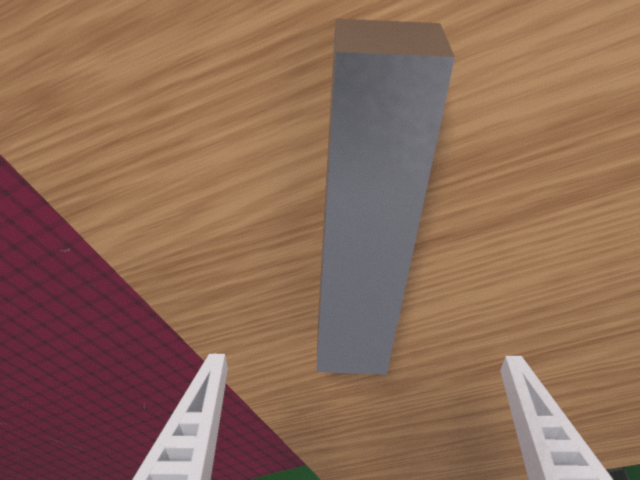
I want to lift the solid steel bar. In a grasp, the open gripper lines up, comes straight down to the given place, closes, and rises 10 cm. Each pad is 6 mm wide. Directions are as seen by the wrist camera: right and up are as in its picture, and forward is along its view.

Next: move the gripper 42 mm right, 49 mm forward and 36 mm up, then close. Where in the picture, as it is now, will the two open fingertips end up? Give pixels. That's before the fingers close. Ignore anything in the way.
[365, 229] and [571, 230]

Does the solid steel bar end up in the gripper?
No.
